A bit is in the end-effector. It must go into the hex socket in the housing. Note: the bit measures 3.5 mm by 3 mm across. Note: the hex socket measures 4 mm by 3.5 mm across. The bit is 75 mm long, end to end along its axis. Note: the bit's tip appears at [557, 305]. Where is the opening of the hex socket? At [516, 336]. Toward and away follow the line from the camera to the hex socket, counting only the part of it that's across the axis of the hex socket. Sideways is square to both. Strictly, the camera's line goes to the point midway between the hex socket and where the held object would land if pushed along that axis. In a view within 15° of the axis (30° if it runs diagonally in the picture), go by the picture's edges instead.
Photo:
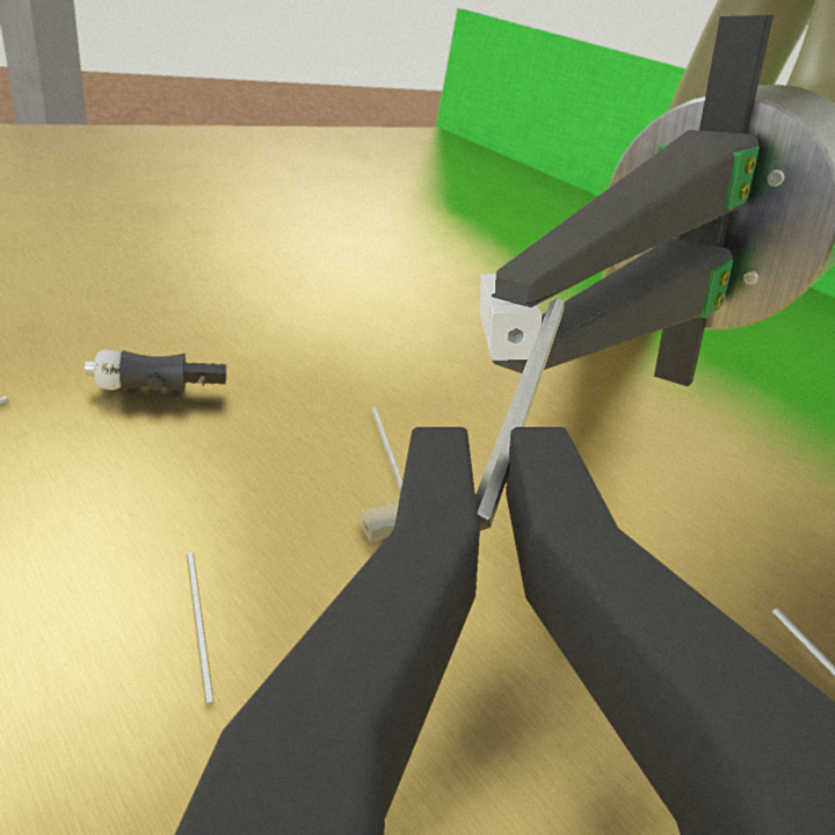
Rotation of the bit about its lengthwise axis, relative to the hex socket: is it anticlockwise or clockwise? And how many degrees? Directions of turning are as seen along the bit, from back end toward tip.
anticlockwise, 6°
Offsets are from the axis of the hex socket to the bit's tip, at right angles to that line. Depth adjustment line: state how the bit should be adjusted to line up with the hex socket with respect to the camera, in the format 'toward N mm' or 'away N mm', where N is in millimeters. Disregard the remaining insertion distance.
away 3.7 mm
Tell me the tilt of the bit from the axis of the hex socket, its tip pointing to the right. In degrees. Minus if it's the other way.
+18
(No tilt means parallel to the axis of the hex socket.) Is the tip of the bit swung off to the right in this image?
Yes.
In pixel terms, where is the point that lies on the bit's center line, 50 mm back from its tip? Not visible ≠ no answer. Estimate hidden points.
[514, 423]
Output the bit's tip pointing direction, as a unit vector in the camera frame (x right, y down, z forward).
[0.31, -0.52, 0.79]
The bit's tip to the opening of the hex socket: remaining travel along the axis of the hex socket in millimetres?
1.7 mm
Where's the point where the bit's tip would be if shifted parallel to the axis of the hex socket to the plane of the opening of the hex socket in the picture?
[555, 302]
